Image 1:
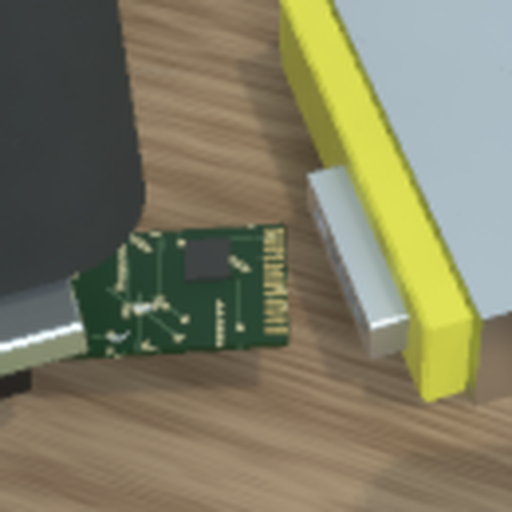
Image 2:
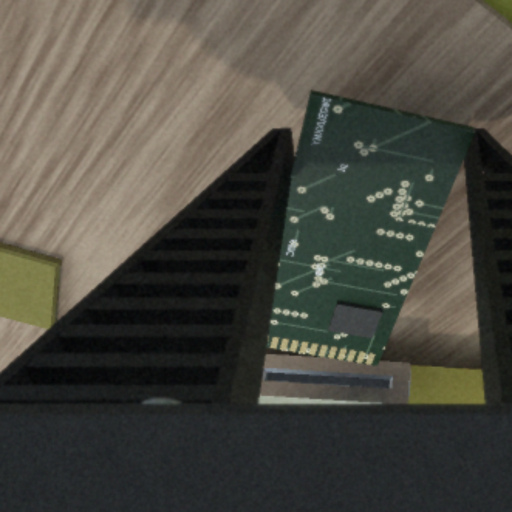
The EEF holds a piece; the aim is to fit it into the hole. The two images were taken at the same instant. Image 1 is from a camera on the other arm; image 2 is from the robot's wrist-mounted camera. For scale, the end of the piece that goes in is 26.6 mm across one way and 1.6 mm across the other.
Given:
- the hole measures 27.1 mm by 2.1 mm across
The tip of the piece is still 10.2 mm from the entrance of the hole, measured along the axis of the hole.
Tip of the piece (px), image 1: [287, 283]
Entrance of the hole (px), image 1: [337, 264]
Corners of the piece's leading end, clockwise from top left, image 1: [284, 223], [285, 228], [289, 347], [289, 341]
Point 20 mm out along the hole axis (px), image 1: [231, 293]
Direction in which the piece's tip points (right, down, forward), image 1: [1.00, -0.06, 0.01]
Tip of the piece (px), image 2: [314, 353]
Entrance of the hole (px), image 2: [327, 378]
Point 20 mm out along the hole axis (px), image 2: [320, 318]
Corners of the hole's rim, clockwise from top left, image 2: [266, 370], [389, 378], [388, 386], [264, 378]
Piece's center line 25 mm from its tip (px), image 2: [341, 272]
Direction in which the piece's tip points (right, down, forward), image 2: [-0.27, 0.75, 0.61]
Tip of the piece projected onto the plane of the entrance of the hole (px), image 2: [318, 382]
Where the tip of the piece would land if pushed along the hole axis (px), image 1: [340, 268]
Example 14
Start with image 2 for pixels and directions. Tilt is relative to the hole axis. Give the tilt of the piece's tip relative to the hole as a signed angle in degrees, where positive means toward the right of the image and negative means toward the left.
-15.2°
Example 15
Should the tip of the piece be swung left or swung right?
It should be swung right.
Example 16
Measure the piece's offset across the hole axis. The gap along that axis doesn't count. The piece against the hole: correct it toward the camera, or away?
away
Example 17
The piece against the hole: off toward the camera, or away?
toward the camera
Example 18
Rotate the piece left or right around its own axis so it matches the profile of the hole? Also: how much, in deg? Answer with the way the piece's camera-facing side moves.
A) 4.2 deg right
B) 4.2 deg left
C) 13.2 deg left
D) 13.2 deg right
B
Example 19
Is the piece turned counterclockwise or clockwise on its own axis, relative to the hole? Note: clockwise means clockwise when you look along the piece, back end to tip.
Counterclockwise
